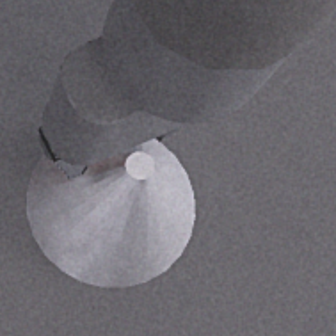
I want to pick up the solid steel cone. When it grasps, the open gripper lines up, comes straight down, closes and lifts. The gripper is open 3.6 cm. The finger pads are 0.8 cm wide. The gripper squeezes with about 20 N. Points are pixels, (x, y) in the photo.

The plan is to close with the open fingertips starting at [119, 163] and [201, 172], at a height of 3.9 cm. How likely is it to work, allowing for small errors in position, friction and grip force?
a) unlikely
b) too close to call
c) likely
a
